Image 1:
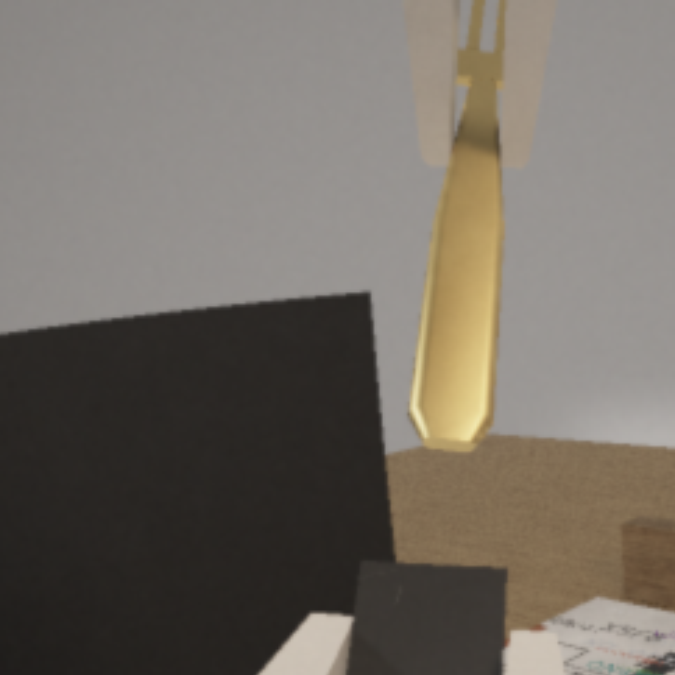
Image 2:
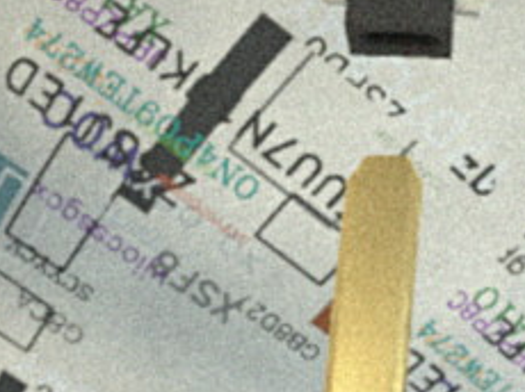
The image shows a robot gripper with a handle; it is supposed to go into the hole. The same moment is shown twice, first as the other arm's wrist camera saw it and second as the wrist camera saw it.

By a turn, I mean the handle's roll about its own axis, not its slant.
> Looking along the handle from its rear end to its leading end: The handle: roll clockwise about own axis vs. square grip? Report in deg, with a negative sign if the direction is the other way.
-6.5
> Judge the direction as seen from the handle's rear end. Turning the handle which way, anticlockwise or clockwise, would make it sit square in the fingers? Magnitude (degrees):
6.5° clockwise
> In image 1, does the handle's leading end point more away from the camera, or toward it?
toward
